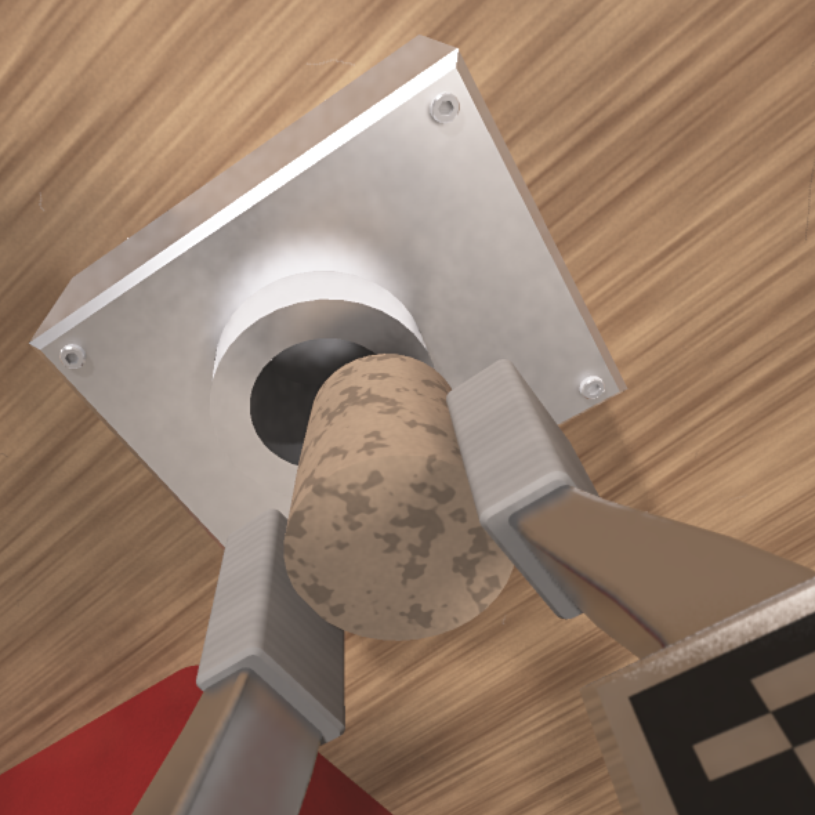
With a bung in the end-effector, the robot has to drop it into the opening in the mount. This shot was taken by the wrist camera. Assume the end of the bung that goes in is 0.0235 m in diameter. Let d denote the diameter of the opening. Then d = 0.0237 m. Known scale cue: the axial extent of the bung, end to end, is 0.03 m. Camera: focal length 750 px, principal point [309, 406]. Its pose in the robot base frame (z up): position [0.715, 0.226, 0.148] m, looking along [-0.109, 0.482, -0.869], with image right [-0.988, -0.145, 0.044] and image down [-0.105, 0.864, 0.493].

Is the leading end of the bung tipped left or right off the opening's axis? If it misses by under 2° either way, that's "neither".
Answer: right
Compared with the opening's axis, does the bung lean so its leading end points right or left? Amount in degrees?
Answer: 4.1° right
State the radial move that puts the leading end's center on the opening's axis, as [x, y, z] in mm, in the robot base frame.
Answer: [7.2, 4.6, 0.0]
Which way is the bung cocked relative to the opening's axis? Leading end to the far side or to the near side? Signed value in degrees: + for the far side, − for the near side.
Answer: 3.1
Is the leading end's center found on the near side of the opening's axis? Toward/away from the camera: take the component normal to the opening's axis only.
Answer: yes
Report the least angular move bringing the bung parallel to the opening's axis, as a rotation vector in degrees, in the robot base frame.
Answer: [-2, -5, 0]
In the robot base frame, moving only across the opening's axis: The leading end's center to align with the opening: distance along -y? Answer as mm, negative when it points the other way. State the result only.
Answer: -4.6
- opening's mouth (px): [325, 407]
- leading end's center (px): [384, 422]
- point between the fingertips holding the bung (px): [391, 493]
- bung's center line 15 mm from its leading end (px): [390, 479]
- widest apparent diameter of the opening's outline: 150 px
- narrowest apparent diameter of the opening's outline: 130 px
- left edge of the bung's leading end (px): [311, 433]
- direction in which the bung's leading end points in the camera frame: [0.04, -0.46, 0.89]
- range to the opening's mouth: 11.8 cm
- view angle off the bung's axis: 28.7°
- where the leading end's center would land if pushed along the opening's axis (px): [375, 386]
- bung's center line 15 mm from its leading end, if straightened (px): [400, 483]
